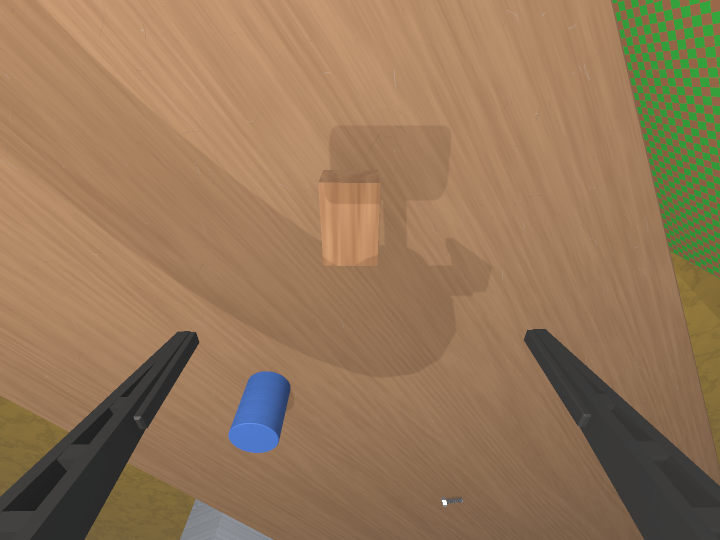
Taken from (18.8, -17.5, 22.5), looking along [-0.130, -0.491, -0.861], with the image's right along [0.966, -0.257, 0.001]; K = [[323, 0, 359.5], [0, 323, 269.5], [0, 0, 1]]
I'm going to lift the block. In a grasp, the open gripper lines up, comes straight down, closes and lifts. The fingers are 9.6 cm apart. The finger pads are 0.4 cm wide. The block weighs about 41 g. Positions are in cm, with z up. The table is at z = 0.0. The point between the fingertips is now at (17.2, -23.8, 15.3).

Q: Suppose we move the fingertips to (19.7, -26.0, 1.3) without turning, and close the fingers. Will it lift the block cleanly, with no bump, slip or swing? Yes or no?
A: No

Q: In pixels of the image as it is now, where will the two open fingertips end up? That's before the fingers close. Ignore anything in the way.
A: (333, 214) and (473, 212)

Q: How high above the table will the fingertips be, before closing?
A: 1.3 cm

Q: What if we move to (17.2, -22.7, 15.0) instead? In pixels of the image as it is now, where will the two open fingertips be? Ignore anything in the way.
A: (183, 301) and (520, 299)

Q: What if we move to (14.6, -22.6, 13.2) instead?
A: (138, 284) and (419, 282)

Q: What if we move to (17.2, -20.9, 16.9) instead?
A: (95, 291) and (559, 287)
